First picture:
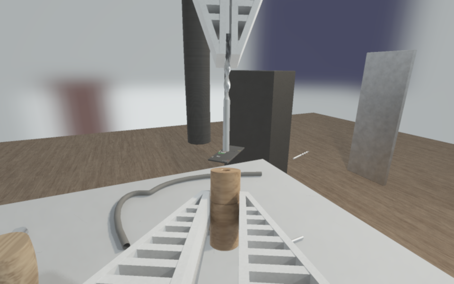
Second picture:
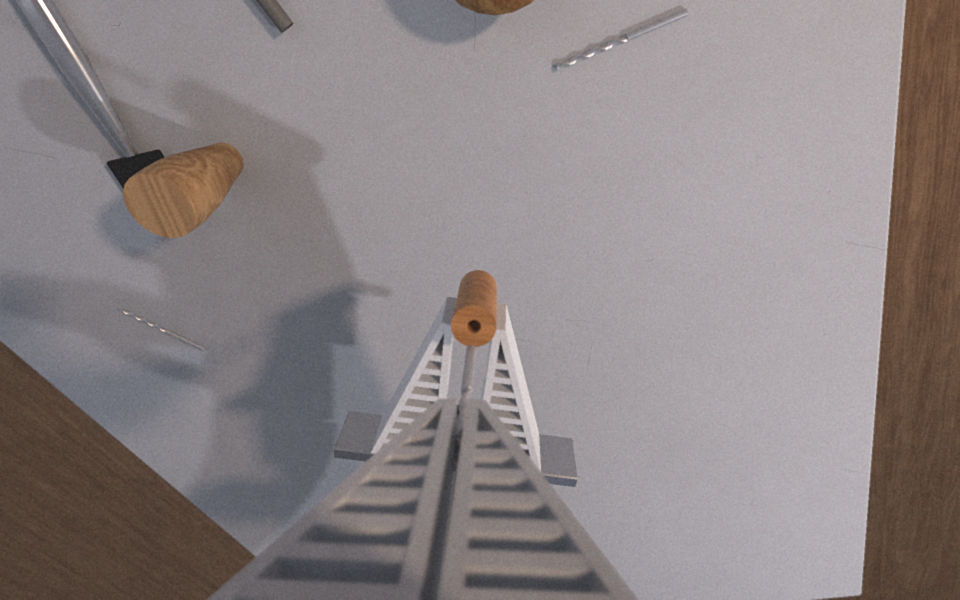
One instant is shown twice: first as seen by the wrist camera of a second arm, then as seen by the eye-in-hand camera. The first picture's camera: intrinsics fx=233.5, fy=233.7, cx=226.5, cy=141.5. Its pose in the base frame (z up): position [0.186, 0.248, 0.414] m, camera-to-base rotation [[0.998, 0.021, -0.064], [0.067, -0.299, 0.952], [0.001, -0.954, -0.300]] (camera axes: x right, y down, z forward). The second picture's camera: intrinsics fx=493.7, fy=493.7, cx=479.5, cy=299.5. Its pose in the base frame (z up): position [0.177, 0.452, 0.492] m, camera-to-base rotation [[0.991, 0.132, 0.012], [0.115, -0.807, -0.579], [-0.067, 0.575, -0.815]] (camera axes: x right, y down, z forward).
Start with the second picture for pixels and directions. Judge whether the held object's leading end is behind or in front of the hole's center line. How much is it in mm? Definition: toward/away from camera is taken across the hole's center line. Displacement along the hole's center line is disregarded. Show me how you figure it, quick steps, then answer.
The second picture: leading end at [471, 348], hole at [473, 326]
The first picture: leading end at [225, 151], hole at [225, 170]
Let g be the gap along the axis, d the offset away from the second picture's camera, and s the offset to the right in the second picture
s ≈ 0.1 mm
In the second picture it looks 6.8 mm out along the axis: 0.42 g + 0.91 d = 6.8
In the first picture it looks 8.7 mm out along the axis: 0.98 g - 0.18 d - 0.01 s = 8.7
Solving: g = 9.4 mm, d = 3.1 mm
Answer: 3.1 mm behind
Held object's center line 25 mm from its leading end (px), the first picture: [226, 98]
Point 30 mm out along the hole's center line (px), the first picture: [226, 108]
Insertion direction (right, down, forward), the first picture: [-0.02, 1.00, 0.06]
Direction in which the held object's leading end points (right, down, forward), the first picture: [-0.02, 1.00, 0.06]
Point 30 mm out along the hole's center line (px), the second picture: [468, 373]
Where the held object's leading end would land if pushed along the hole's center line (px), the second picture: [472, 335]
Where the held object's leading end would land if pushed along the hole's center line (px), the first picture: [225, 171]
